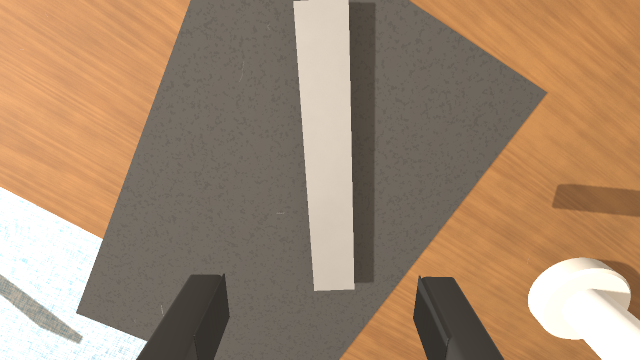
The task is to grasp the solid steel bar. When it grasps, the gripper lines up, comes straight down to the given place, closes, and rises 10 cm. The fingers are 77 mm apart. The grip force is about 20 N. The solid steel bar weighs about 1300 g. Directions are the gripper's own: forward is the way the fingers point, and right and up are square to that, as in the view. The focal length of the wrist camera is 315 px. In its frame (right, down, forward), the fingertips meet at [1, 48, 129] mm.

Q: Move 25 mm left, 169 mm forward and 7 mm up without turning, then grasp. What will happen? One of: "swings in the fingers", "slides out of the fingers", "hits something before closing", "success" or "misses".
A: hits something before closing
